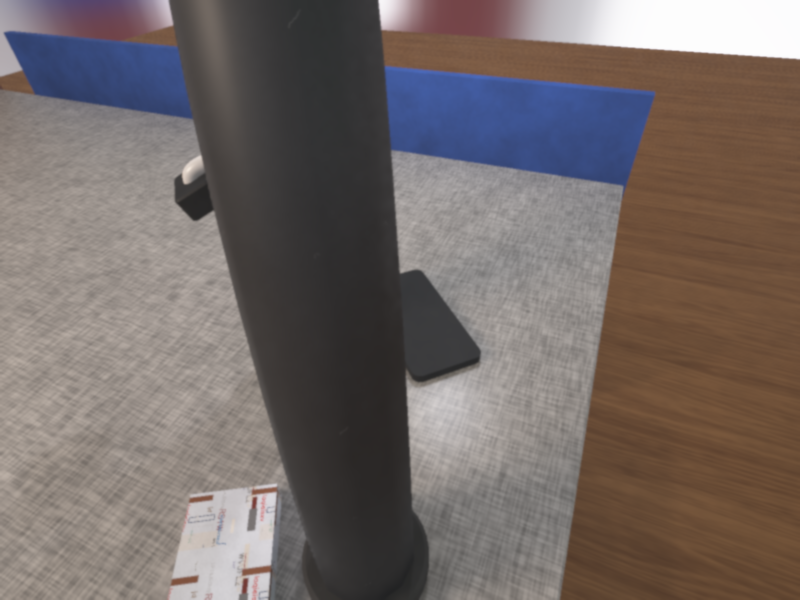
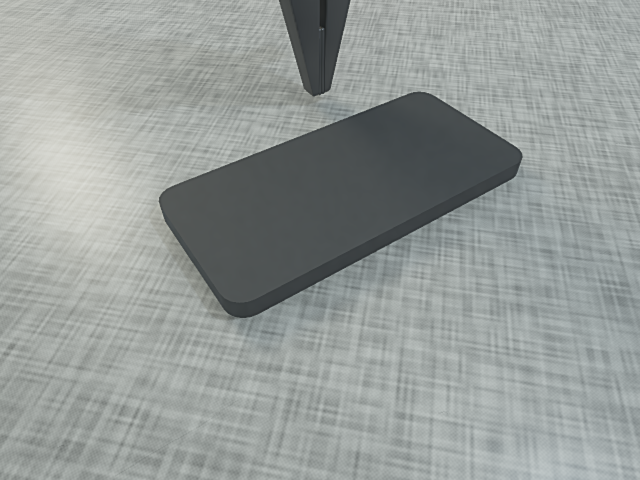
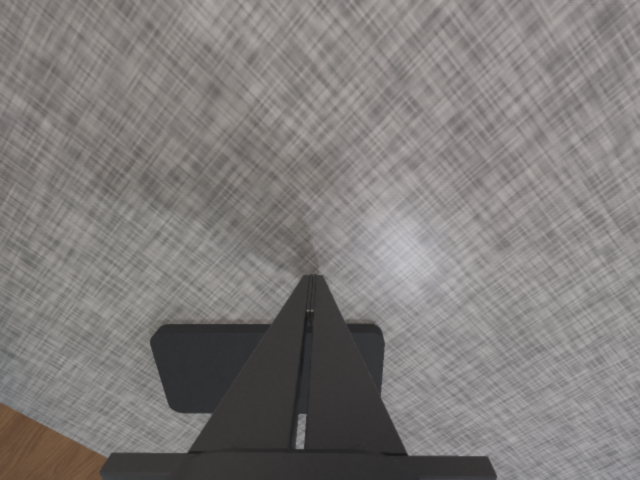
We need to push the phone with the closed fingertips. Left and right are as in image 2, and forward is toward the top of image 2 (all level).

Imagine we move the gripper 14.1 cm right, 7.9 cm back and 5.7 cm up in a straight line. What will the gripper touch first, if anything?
Nothing
